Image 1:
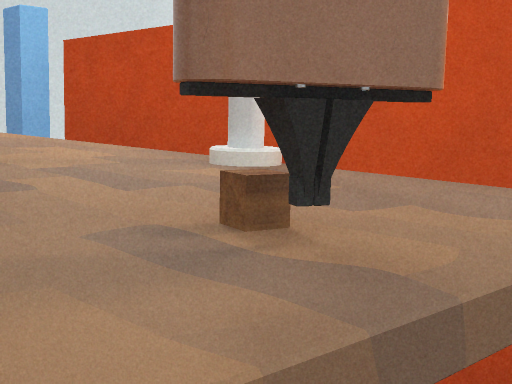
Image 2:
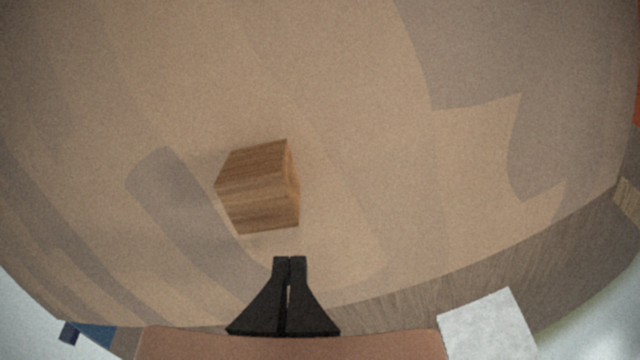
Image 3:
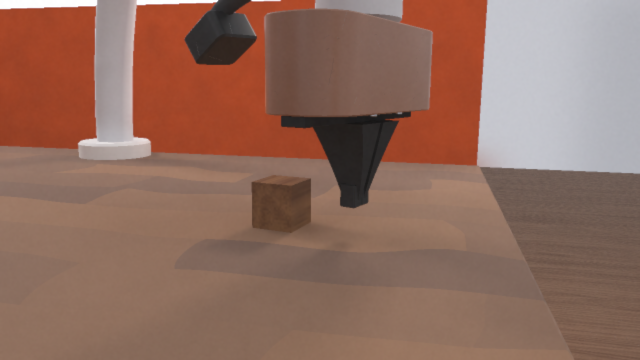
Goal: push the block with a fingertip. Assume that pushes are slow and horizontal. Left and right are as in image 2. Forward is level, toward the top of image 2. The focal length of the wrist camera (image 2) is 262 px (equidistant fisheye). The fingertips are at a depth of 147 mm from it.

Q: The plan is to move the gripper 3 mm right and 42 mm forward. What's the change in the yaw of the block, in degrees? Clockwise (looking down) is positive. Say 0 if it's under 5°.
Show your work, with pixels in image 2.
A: The push goes from (290, 261) to (289, 206).
In image 2, it goes mostly up.
The center of mass is at (262, 186). Projected to the push's height, it's at (260, 191).
The push's line passes right of the center of mass.
Pushing up, right of the center of mass, turns it counterclockwise.
Answer: -17
